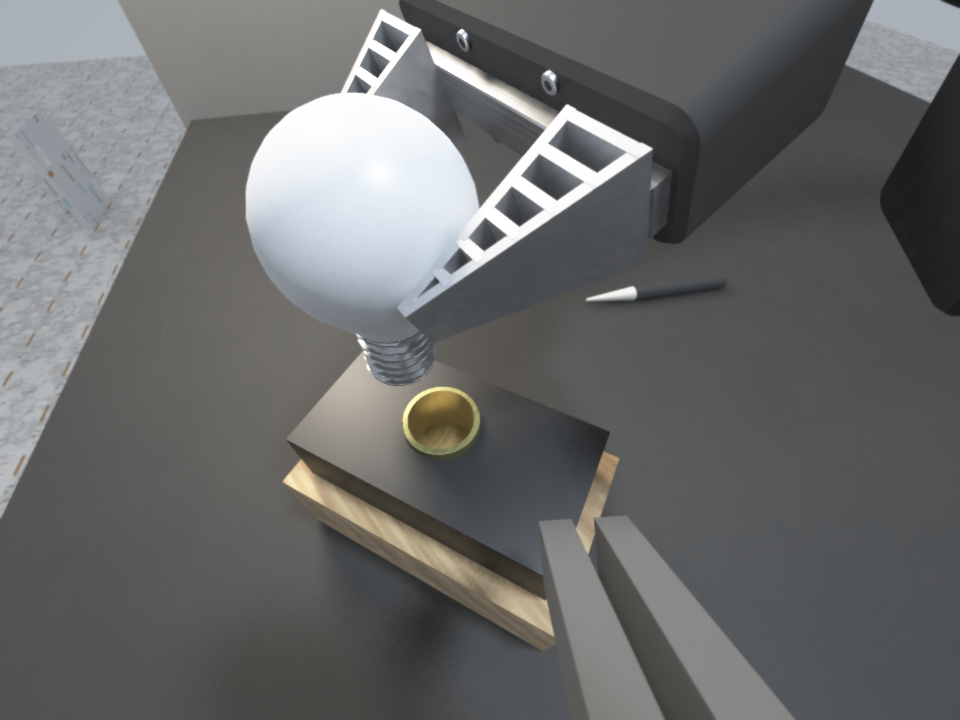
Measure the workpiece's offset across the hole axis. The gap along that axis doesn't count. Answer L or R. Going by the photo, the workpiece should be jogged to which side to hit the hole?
R

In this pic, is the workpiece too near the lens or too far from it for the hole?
Too far

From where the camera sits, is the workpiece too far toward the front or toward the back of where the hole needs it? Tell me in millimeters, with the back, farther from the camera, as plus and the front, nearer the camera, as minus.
+16.0 mm

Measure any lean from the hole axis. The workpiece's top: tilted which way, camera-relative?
Toward the camera.
